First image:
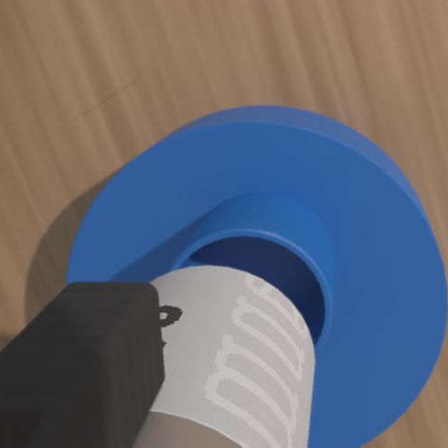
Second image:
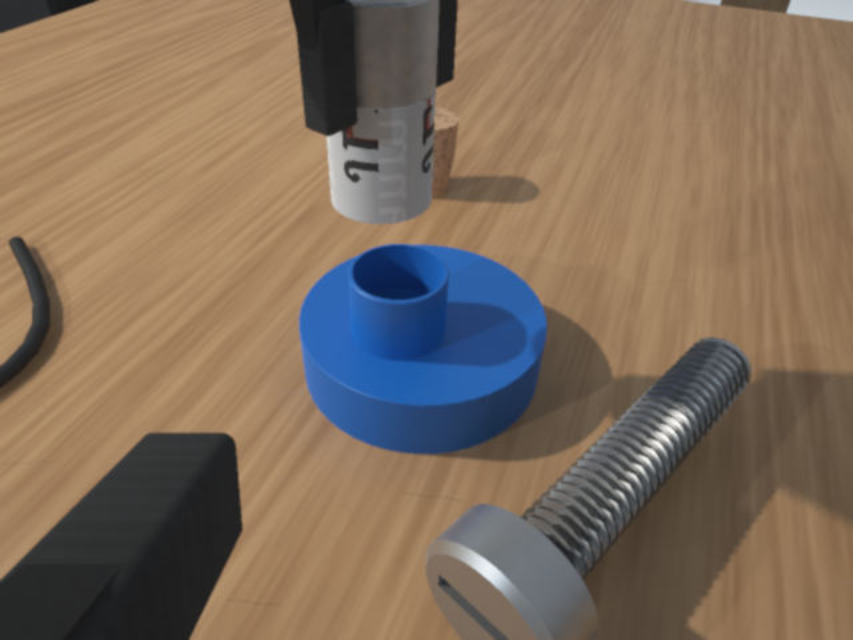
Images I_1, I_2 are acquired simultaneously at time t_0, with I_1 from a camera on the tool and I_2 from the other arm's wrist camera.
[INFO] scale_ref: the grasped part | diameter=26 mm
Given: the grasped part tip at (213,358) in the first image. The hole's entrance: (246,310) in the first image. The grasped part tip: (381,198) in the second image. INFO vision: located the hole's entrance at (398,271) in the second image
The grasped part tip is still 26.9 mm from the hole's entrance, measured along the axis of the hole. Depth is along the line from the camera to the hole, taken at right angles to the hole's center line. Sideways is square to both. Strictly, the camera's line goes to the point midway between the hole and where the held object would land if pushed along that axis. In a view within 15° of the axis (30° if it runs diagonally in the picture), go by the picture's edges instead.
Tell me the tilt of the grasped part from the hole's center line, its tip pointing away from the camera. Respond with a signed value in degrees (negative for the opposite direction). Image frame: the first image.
0
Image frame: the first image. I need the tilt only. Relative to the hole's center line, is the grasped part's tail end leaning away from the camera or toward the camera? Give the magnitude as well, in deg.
0 deg
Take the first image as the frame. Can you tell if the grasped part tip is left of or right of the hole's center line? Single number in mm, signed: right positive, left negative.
-2.1
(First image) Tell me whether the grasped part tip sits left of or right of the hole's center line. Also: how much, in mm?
left, 2.1 mm
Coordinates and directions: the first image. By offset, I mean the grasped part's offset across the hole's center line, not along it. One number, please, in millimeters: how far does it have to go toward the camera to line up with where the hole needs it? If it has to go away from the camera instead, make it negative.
-6.4 mm
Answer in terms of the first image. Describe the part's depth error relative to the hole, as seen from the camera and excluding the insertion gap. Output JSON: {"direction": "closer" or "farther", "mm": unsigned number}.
{"direction": "closer", "mm": 6.4}
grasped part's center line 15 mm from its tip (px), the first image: (185,434)
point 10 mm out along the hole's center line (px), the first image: (236,340)
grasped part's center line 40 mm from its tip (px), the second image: (378,38)
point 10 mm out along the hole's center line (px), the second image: (398,242)
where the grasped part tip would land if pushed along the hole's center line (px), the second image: (383,281)
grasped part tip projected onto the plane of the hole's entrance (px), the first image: (246,274)
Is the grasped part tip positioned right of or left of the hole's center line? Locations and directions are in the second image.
left
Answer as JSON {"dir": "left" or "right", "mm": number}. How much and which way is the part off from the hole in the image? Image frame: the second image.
{"dir": "left", "mm": 4.5}
